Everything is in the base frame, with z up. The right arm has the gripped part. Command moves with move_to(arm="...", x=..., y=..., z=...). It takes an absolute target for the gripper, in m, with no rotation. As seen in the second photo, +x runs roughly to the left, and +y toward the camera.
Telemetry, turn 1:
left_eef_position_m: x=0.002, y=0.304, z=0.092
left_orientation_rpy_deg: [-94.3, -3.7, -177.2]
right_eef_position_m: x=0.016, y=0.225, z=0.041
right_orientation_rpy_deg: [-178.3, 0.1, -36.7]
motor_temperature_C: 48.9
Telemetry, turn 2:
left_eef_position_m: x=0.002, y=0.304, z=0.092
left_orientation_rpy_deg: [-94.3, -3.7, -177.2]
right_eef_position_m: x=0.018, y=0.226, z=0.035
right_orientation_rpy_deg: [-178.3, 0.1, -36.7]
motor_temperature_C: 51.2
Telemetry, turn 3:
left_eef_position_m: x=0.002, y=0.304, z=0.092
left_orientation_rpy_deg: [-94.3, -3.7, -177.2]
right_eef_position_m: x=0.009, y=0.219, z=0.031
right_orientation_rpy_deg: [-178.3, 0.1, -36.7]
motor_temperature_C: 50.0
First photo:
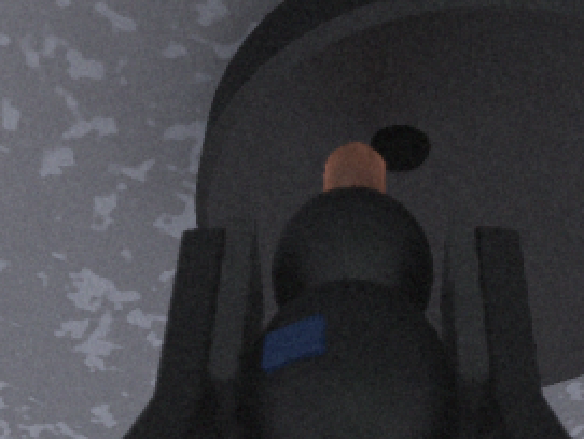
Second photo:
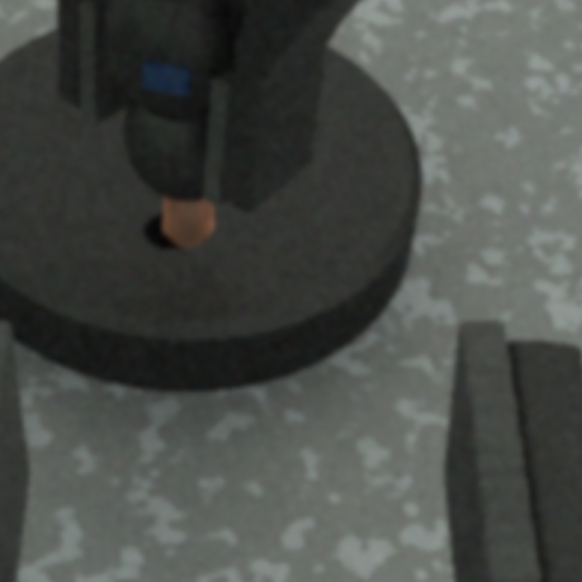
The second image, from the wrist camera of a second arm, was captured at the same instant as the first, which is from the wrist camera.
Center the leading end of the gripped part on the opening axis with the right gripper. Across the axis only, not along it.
move_to(arm="right", x=0.011, y=0.215, z=0.031)

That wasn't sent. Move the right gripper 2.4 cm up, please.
move_to(arm="right", x=0.009, y=0.219, z=0.055)
